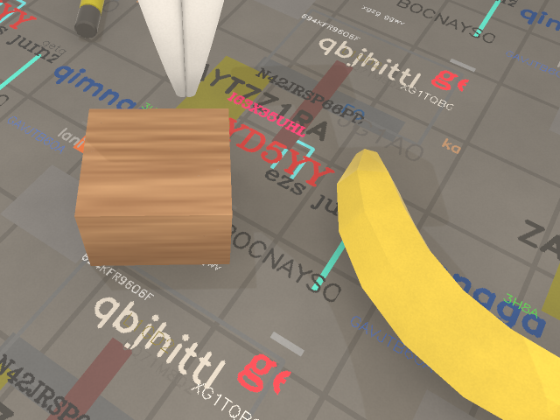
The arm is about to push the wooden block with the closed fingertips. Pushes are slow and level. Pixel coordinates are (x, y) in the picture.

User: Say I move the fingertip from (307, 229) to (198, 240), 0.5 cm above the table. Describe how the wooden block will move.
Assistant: It slides, and turns clockwise by about 25° (seen from above).

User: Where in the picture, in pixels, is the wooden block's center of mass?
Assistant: (159, 186)
